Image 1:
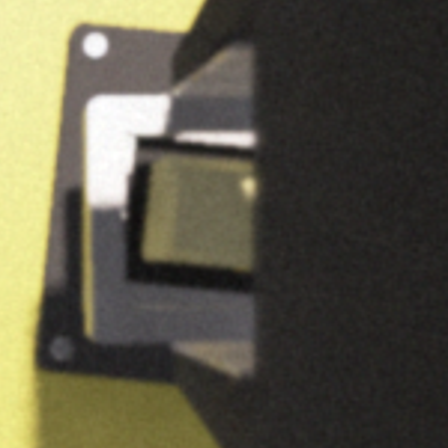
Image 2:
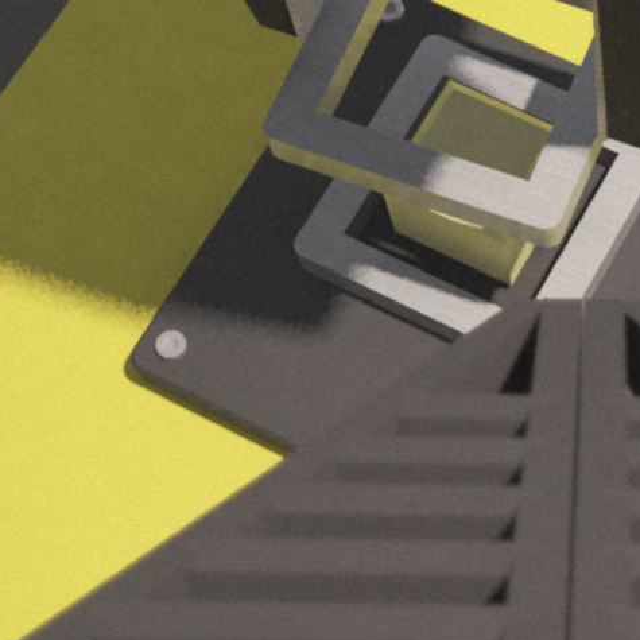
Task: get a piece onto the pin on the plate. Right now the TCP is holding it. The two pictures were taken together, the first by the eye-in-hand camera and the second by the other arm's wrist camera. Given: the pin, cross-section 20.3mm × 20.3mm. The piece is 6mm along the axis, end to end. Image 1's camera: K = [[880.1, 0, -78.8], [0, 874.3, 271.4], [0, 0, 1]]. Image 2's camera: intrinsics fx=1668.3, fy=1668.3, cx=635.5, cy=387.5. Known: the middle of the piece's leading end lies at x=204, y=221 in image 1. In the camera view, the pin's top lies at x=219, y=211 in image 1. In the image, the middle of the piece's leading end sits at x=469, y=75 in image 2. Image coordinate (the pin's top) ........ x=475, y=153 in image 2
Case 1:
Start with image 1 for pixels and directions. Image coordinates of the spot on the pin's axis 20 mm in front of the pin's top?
x=255, y=205
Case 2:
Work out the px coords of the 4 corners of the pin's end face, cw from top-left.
x=181, y=165, x=266, y=174, x=257, y=257, x=172, y=249
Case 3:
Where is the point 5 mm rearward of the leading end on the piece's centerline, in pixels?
x=213, y=220
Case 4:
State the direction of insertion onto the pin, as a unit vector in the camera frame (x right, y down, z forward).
[0.03, -0.02, 1.00]
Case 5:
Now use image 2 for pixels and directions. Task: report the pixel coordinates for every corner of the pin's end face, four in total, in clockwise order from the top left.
x=453, y=88, x=550, y=131, x=497, y=221, x=398, y=175
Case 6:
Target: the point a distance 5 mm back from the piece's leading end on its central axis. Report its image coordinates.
x=466, y=55
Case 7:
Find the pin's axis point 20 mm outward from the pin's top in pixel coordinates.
x=461, y=80
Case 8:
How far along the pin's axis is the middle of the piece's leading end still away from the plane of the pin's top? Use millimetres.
11 mm
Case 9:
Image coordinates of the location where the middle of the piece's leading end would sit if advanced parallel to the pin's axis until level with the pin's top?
x=476, y=115
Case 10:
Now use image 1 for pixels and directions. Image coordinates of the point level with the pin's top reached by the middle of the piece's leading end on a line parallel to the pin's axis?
x=188, y=223
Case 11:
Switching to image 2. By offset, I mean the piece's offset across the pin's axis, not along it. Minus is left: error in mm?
1 mm
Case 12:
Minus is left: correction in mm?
-1 mm
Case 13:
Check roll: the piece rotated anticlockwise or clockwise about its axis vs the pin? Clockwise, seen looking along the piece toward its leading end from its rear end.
anticlockwise
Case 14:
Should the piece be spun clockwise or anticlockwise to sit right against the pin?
clockwise
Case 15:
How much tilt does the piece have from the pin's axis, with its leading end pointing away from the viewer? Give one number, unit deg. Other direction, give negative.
0
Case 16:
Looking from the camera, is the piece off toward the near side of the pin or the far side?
Far side
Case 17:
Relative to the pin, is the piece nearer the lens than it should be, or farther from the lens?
Farther
